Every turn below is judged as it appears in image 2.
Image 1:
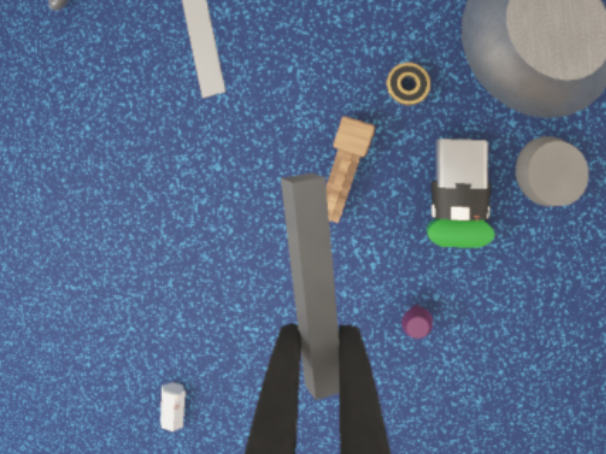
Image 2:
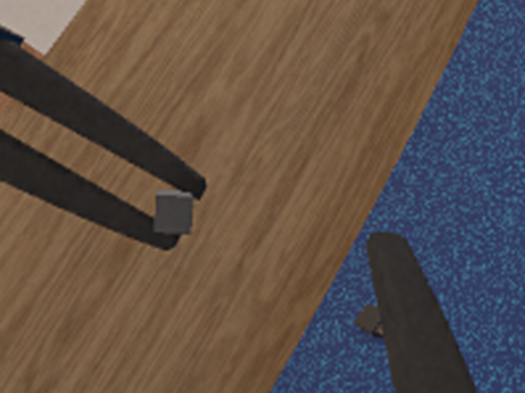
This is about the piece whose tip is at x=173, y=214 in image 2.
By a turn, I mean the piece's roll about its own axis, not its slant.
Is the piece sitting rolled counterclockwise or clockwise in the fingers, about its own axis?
counterclockwise
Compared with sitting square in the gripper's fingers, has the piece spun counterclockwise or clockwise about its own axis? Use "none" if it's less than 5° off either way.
counterclockwise
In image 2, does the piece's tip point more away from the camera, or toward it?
toward
